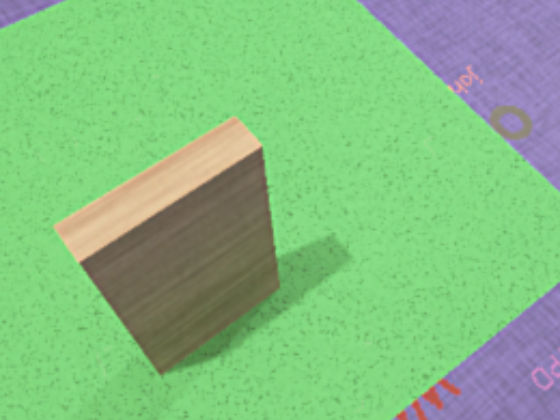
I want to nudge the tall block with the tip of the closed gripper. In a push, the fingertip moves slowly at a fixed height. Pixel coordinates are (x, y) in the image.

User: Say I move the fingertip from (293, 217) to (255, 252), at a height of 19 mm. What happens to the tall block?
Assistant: It slides along with almost no turn.
